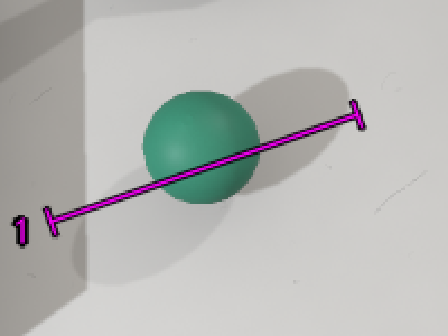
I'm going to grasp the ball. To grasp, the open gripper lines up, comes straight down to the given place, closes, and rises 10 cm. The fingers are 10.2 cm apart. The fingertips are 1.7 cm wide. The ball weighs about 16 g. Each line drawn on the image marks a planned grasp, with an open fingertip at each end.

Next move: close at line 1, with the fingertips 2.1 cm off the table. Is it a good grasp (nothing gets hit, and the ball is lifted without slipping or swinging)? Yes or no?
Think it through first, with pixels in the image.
Open fingertips: [50, 221] and [357, 114]
Way in: clear.
The fingers overlap it by 1.6 cm from their tips.
Width at the pads: 3.6 cm
Once gripped, the pads press on it about 10° from head-on.
Weight: about 16 g
Center of mass: [202, 147], 0.9 cm horizontally from the middle of where it's gripped
The pads can hold that.
Answer: Yes
